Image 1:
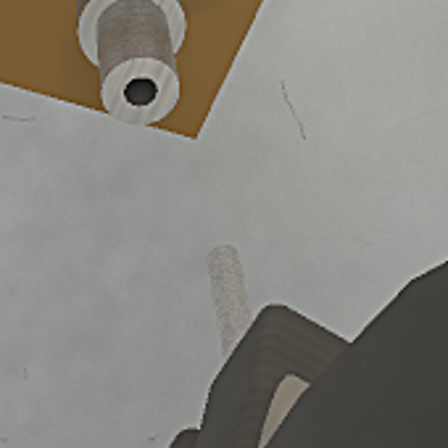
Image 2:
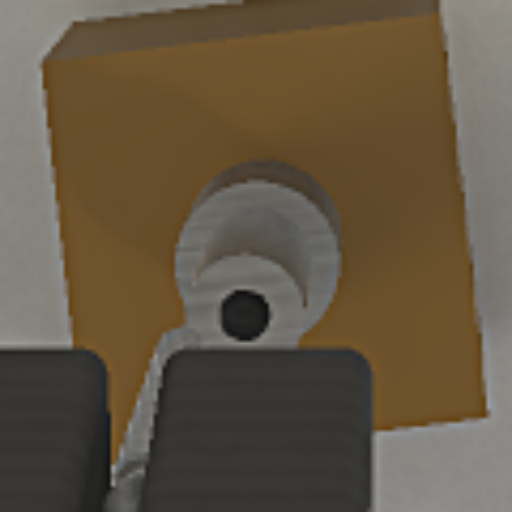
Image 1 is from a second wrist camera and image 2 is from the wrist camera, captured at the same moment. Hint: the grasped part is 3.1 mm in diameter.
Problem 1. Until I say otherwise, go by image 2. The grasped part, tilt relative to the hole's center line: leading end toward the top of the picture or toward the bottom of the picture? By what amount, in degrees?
0°

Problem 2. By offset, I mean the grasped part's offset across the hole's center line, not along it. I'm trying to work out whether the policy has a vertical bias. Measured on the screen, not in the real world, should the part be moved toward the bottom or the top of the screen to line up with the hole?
Bottom

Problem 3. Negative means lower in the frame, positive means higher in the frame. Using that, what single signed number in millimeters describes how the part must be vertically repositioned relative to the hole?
-5.5 mm

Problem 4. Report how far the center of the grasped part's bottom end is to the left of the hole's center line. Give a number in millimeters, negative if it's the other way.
1.8

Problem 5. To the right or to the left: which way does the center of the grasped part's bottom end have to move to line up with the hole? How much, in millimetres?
Right, 1.8 mm
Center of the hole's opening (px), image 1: (140, 91)
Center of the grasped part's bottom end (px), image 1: (222, 256)
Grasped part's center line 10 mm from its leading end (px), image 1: (235, 323)
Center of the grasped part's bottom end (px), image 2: (182, 352)
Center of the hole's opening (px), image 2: (244, 315)
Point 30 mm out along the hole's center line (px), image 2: (211, 447)
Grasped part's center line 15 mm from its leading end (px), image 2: (158, 428)
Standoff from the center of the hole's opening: 29.7 mm
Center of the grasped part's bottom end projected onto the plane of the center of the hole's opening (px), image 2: (219, 236)
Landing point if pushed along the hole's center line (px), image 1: (192, 97)
